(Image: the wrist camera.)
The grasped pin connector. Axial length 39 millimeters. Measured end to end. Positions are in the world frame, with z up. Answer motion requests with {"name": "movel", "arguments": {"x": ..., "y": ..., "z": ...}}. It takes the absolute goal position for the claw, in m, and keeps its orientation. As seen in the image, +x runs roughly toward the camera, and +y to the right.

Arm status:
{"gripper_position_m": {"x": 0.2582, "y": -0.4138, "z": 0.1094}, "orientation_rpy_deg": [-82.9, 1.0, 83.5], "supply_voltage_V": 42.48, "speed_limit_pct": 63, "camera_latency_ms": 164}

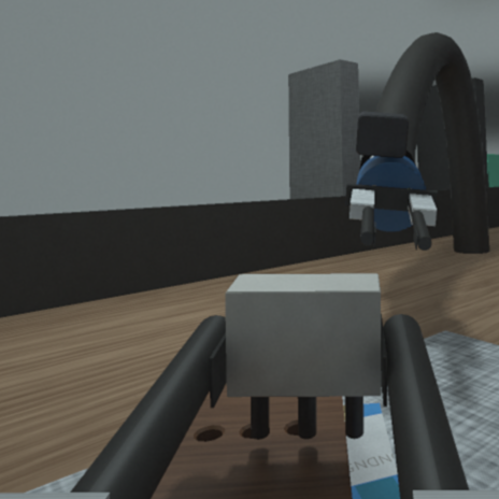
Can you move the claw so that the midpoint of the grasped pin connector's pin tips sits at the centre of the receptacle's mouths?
{"name": "movel", "arguments": {"x": 0.2481, "y": -0.4281, "z": 0.1061}}
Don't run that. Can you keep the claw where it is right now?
{"name": "movel", "arguments": {"x": 0.2582, "y": -0.4138, "z": 0.1094}}
